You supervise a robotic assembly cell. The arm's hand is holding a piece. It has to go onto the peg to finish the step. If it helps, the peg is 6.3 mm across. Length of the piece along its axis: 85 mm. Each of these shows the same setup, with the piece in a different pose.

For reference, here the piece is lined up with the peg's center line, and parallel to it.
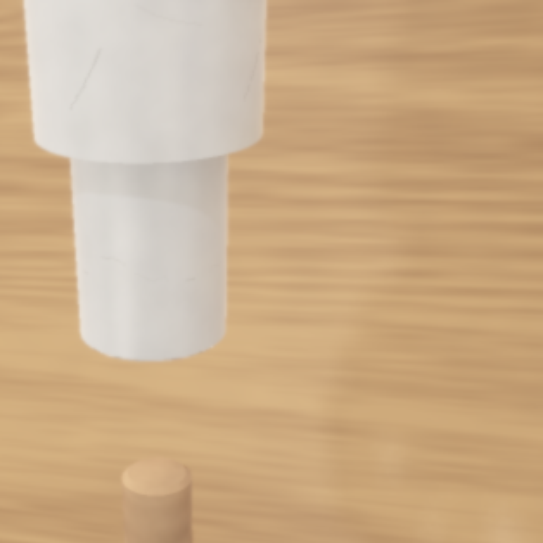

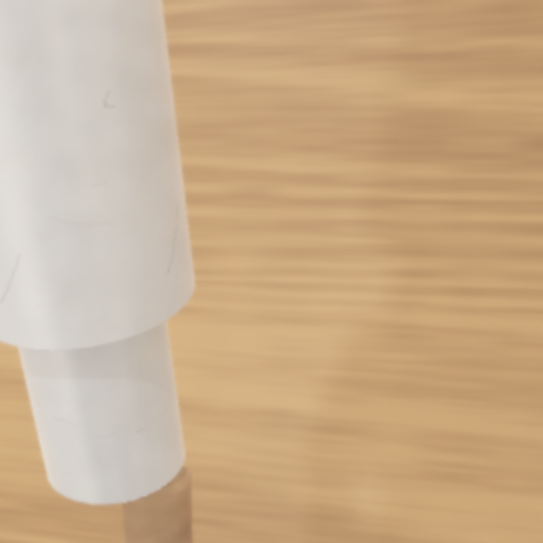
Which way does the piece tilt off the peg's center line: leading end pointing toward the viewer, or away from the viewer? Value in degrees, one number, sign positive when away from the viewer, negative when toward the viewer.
5
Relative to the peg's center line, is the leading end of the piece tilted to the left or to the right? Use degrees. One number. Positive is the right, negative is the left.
6

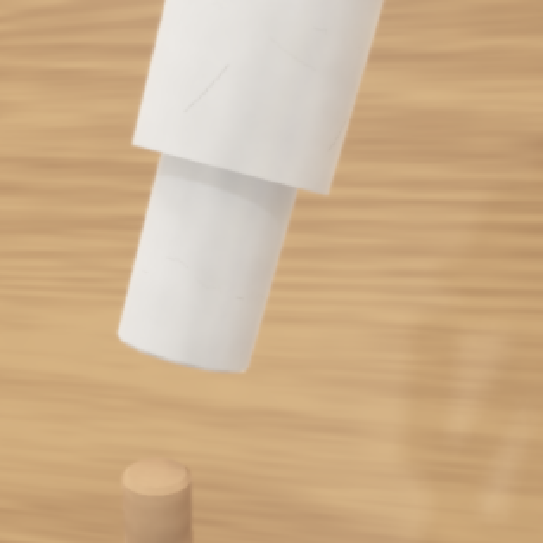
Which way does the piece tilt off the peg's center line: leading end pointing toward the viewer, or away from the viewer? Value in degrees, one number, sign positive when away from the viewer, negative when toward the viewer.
-14
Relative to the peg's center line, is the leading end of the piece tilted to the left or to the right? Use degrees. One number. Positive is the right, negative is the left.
-15

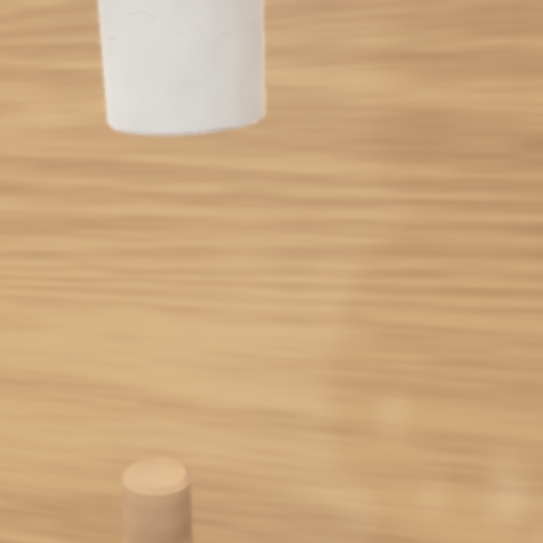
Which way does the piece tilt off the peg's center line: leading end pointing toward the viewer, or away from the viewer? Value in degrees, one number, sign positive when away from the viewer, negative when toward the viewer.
-3
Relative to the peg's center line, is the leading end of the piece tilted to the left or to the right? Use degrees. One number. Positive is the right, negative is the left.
2
